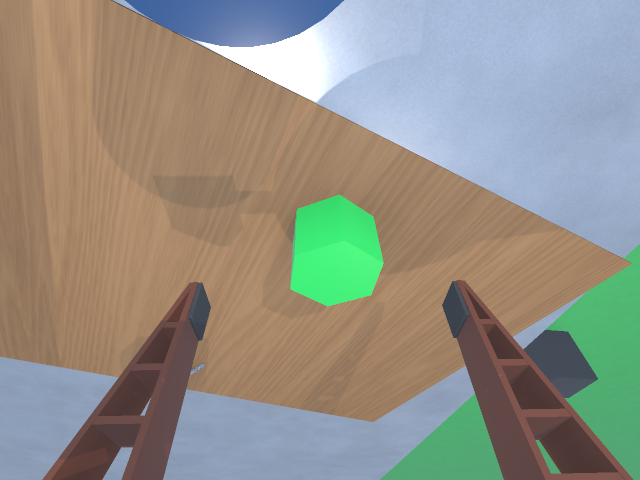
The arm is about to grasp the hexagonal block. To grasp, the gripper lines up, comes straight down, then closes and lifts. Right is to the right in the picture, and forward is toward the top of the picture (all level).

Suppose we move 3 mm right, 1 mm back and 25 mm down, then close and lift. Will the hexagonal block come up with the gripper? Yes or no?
Yes

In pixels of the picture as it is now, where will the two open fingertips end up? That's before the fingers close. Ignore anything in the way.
(226, 255) and (437, 253)

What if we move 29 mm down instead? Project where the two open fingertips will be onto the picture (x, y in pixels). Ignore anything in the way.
(220, 248) and (429, 247)

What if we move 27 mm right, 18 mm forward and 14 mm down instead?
(267, 240) and (508, 239)
